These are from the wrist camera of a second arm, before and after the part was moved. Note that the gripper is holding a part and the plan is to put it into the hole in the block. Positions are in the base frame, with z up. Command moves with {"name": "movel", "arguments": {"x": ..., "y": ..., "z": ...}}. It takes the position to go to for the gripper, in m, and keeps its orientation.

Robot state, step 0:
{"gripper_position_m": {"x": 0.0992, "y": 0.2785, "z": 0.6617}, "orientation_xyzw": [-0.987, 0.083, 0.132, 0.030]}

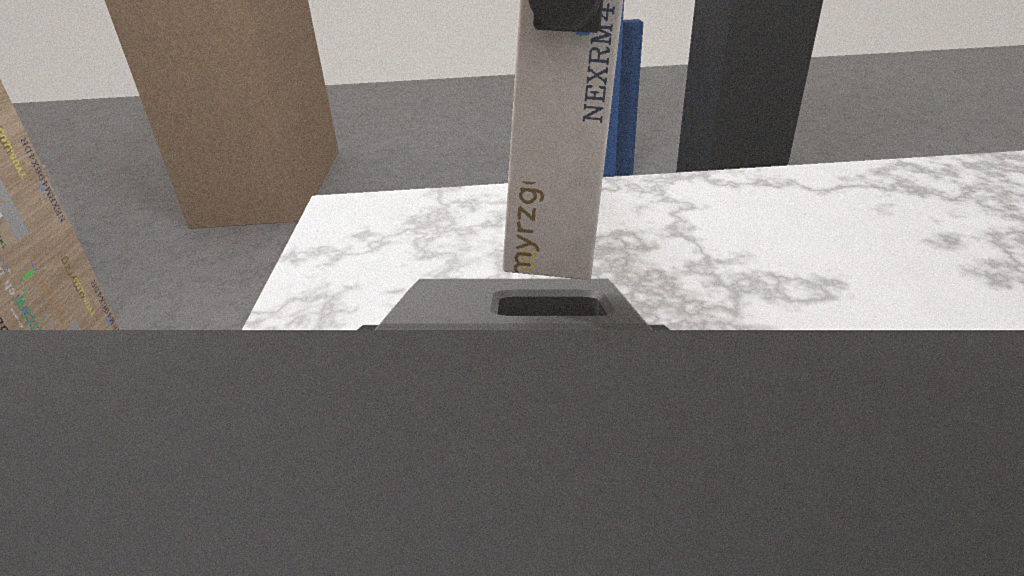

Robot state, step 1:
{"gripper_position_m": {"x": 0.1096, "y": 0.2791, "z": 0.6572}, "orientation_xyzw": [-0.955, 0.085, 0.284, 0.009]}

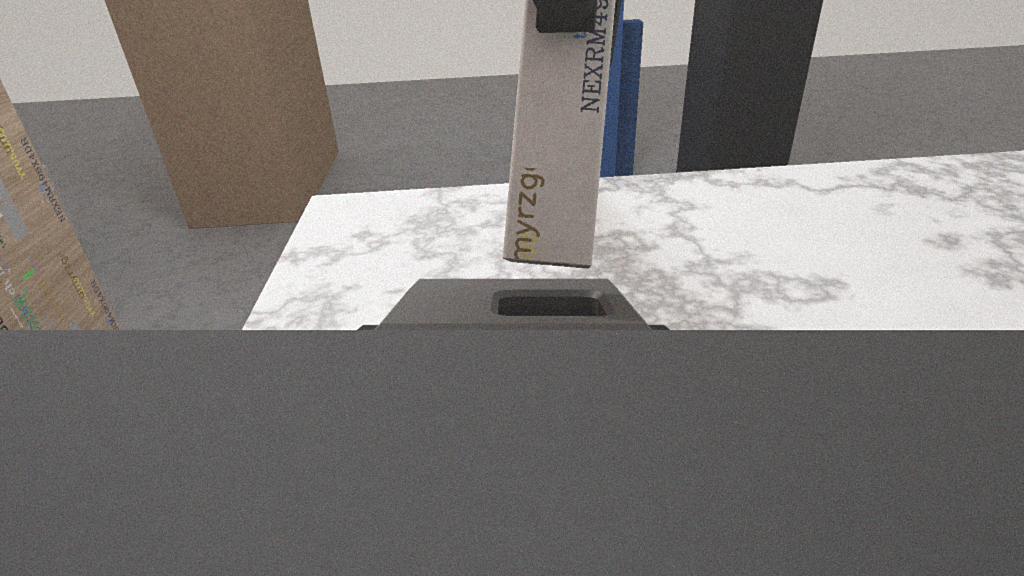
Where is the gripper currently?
{"x": 0.1096, "y": 0.2791, "z": 0.6572}
